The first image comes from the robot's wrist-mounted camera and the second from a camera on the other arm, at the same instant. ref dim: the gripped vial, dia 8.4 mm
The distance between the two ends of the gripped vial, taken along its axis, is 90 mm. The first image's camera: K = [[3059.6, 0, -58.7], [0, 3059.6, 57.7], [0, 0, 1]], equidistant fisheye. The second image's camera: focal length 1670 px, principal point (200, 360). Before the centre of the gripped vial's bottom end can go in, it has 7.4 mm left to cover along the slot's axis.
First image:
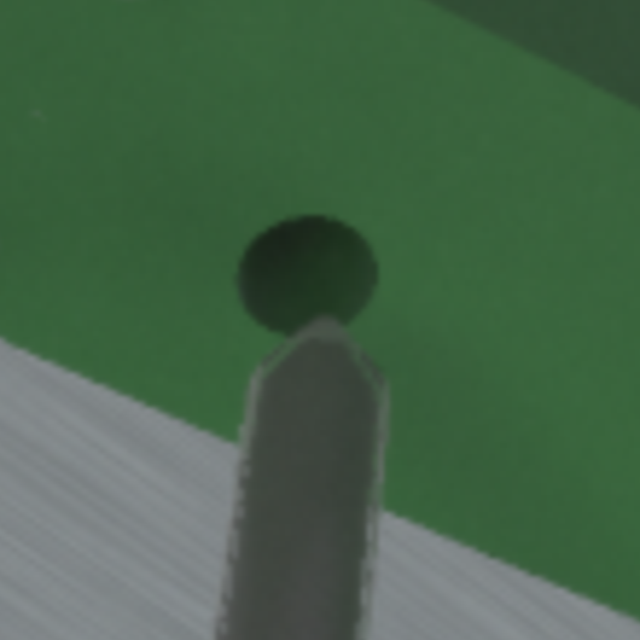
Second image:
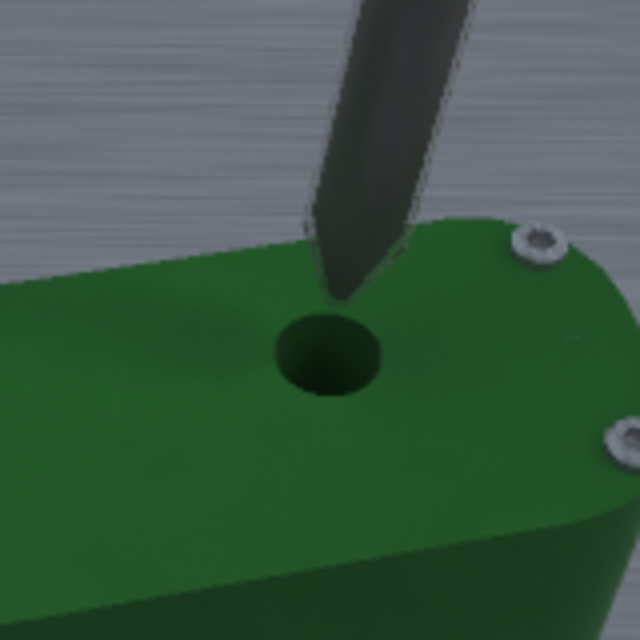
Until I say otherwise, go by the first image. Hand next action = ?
Tilt the gripped vial's rear end 9.1° to the right, pivoting on its tip. Then slide it straight in.
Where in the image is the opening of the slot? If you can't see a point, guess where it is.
(307, 277)
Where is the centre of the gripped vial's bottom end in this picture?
(325, 331)
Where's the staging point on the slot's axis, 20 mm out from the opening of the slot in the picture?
(341, 454)
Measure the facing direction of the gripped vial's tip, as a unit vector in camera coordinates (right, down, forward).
[0.17, -0.45, 0.88]
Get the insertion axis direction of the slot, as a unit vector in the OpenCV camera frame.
[0.00, -0.45, 0.89]
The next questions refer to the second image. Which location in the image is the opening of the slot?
(328, 354)
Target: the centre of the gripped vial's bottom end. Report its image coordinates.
(336, 300)
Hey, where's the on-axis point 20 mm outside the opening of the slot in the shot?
(348, 179)
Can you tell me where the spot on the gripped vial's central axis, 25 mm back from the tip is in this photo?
(407, 32)
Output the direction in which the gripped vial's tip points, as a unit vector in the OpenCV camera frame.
[-0.14, 0.72, 0.68]
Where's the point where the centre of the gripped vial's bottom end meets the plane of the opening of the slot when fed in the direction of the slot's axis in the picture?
(329, 360)
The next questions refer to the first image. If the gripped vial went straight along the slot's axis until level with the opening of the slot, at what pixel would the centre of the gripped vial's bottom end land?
(313, 269)
